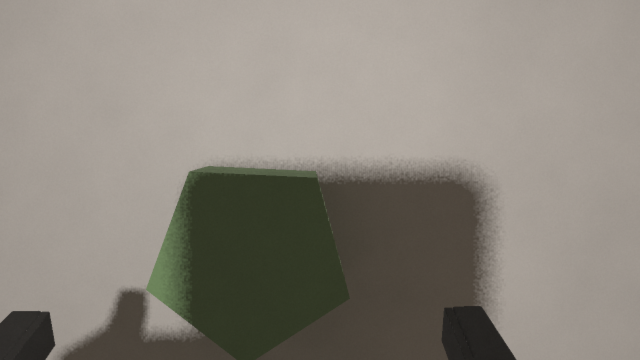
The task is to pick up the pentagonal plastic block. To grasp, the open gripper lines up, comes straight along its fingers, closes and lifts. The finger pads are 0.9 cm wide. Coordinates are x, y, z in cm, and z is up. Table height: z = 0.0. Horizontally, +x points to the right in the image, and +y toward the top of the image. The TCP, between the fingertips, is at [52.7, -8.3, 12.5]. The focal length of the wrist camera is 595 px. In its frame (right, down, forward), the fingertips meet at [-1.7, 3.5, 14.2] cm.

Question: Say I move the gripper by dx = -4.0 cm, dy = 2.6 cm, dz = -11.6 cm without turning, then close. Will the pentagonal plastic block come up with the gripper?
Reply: No

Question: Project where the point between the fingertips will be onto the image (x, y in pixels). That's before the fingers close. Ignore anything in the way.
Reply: [184, 180]

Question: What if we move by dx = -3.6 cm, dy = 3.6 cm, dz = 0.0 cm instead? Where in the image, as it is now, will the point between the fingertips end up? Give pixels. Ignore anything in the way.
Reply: [92, 174]

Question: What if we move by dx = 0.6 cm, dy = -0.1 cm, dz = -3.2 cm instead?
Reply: [282, 292]

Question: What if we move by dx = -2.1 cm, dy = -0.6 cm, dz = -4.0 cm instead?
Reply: [194, 303]
